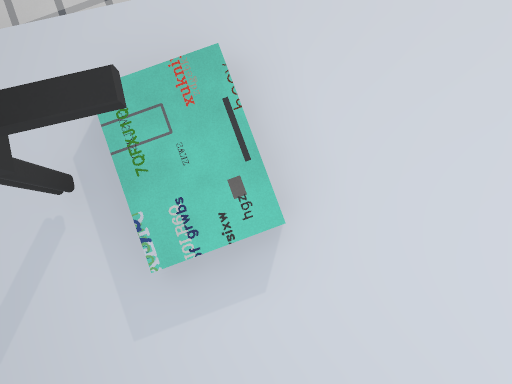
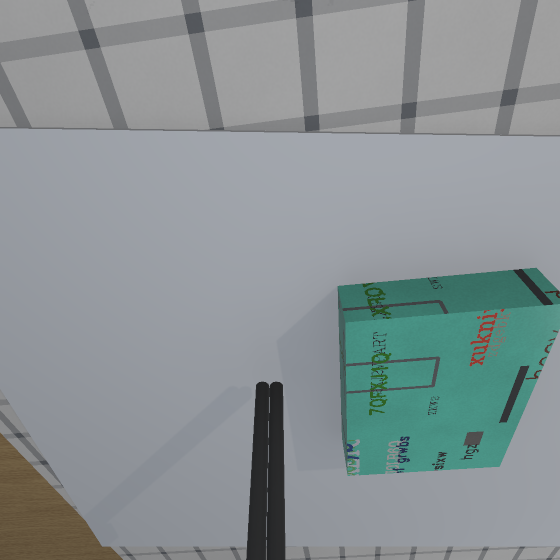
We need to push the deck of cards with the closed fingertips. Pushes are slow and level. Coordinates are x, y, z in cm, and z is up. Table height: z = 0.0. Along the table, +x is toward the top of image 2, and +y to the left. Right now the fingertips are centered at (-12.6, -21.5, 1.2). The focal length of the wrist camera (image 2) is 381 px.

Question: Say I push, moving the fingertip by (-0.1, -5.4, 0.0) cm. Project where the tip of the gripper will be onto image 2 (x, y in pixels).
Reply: (405, 390)

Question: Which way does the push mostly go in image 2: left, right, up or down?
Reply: right

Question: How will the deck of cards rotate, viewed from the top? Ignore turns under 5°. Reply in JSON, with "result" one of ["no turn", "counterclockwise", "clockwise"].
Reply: {"result": "no turn"}
